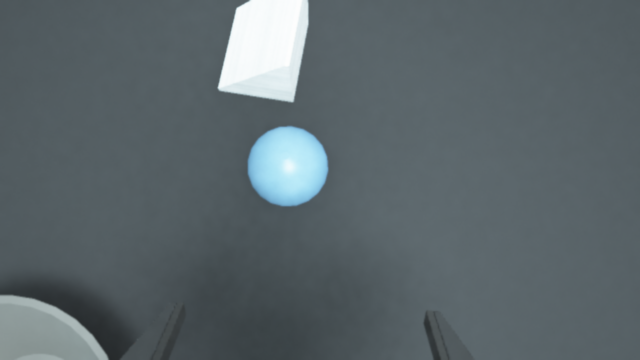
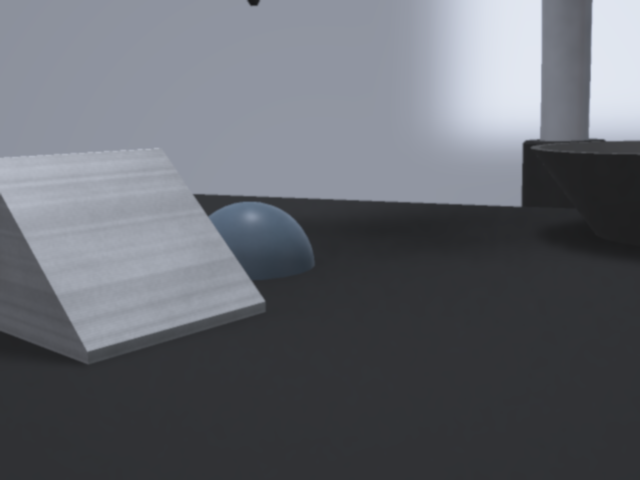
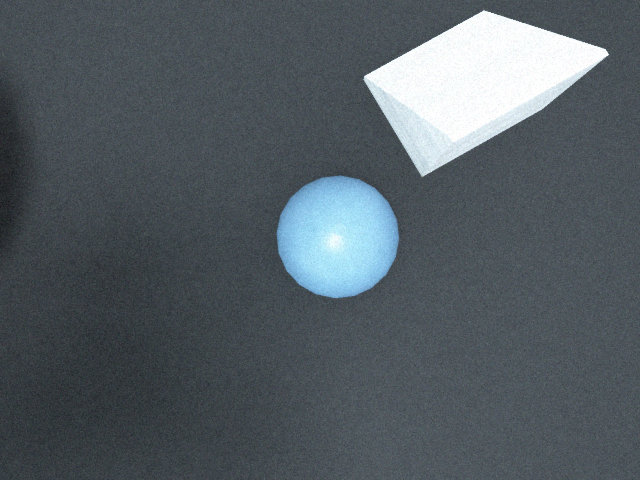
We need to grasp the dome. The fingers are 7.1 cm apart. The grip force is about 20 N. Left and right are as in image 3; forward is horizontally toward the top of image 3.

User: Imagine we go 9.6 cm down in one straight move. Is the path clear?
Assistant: Yes.
